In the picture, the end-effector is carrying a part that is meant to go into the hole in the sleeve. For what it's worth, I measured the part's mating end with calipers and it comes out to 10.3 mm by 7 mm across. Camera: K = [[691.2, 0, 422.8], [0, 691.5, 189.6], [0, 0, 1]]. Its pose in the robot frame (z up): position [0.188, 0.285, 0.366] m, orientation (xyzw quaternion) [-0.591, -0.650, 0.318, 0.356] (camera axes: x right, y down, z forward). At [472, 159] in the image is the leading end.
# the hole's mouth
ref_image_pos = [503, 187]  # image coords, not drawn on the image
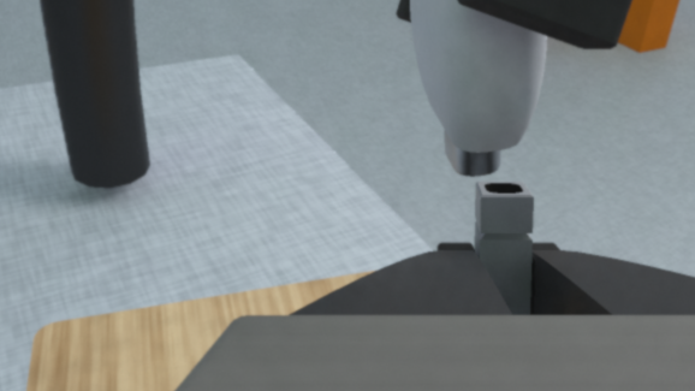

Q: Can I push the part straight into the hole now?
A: Not yet. Swing the part's rear end 19 degrees away from the camera, pivoting on its leading end. Twist it 12 degrees clockwise, as seen from its rear end. Shift the part 5.4 mm right and 37.9 mm away from the camera. Then guide it straight in.

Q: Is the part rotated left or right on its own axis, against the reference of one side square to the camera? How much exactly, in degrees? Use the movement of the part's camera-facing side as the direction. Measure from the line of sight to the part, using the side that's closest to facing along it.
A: right, 16 degrees

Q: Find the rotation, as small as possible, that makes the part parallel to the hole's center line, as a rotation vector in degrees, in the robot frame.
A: [-1, -18, -2]

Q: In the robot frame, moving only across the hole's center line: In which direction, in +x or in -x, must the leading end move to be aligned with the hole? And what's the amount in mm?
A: -x, 35.2 mm

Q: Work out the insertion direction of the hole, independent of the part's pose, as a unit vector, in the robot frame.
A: [0.35, 0.10, -0.93]

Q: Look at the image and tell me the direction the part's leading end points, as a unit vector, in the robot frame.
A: [0.03, 0.12, -0.99]

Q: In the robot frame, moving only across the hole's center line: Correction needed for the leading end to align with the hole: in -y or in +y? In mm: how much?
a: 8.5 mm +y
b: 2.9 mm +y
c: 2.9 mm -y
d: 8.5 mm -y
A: a
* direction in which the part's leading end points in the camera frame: [0.04, 0.86, 0.51]
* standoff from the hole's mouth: 12.1 mm
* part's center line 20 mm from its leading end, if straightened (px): [474, 20]
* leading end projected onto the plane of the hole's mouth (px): [470, 239]
